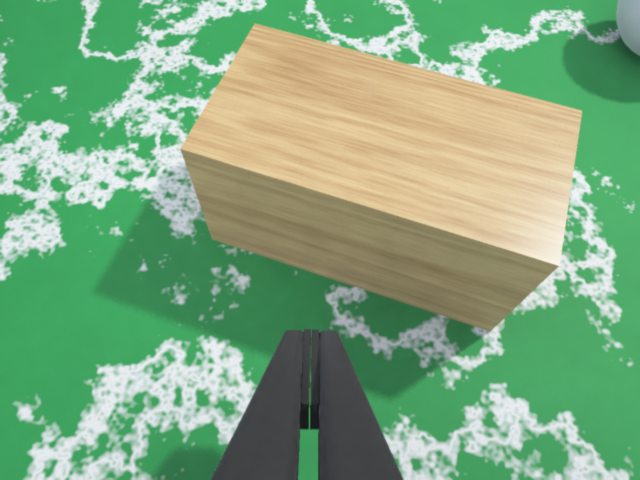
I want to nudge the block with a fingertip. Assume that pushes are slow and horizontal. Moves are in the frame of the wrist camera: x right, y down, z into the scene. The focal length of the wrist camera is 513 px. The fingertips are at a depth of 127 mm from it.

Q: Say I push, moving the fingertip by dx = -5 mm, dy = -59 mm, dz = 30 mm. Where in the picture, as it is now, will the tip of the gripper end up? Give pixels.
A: (295, 129)

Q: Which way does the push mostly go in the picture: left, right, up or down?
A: up

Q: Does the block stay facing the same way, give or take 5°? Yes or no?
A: No

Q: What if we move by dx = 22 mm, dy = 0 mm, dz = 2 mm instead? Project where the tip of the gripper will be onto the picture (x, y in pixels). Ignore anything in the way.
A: (400, 339)
